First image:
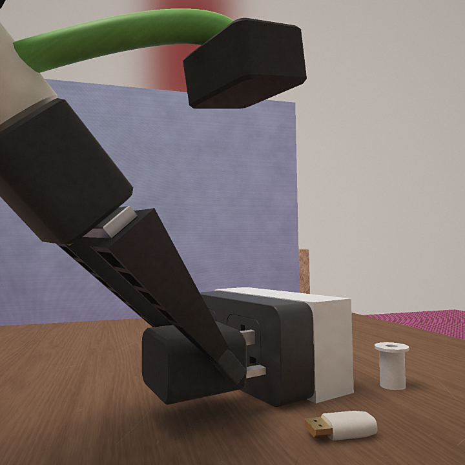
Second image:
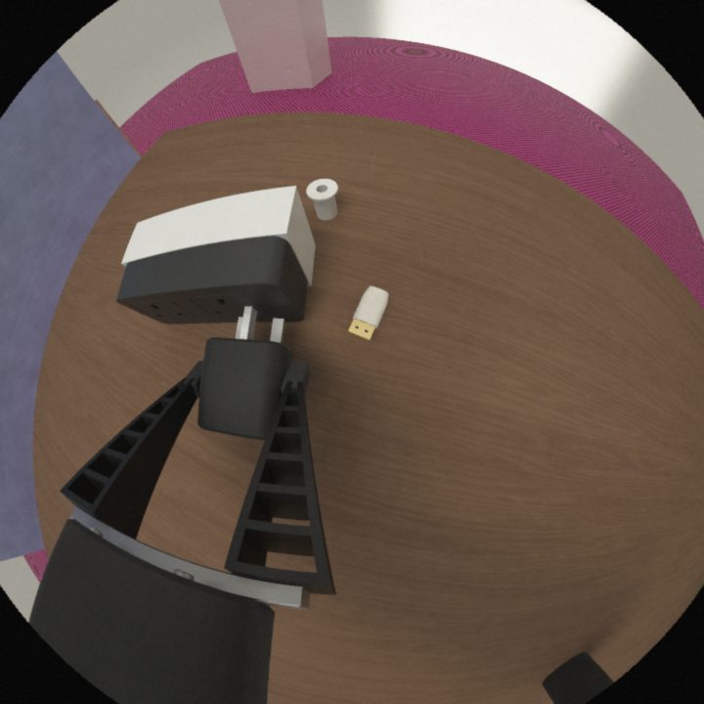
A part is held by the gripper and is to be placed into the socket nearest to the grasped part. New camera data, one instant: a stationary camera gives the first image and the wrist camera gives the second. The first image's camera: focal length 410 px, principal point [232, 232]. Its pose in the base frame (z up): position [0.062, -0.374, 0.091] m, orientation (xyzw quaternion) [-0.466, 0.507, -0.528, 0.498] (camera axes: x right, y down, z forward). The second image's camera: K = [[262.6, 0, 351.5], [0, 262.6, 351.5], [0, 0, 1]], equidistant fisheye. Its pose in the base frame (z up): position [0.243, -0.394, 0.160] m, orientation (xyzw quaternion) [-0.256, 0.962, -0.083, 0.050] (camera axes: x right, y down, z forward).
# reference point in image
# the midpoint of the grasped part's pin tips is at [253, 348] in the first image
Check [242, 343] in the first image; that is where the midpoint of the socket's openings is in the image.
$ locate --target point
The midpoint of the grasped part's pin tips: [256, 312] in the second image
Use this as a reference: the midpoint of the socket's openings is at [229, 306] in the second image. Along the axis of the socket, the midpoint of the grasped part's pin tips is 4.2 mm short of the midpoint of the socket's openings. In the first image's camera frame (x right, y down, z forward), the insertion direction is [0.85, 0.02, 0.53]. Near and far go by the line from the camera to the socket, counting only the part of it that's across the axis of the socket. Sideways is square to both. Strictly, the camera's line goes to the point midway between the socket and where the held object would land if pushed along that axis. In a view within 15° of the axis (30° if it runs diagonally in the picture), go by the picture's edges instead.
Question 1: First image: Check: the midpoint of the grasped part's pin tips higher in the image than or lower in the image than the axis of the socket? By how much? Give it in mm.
lower, 5 mm
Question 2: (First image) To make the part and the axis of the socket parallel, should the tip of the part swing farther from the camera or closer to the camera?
farther
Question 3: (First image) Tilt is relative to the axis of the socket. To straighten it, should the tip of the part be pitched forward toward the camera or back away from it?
The tip should be pitched back away from the camera.
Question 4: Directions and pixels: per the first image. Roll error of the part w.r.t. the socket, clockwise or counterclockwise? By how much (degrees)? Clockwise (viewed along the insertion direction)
clockwise, 3°
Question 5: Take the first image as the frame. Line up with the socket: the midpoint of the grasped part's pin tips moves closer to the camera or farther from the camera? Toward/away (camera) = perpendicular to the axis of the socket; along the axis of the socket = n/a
farther
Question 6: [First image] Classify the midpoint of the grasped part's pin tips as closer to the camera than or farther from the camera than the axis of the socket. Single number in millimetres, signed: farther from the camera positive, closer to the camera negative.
-18
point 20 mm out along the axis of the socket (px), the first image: [216, 346]
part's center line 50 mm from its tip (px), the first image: [178, 360]
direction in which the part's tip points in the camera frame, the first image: [0.86, 0.01, 0.50]
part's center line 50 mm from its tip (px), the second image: [244, 404]
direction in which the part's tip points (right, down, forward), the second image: [0.07, -0.98, 0.18]
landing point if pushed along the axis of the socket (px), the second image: [257, 305]
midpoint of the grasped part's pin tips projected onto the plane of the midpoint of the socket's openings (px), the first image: [259, 347]
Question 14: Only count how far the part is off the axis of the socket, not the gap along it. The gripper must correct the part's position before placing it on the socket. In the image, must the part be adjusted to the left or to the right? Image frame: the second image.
To the left
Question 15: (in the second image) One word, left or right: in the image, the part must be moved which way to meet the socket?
left
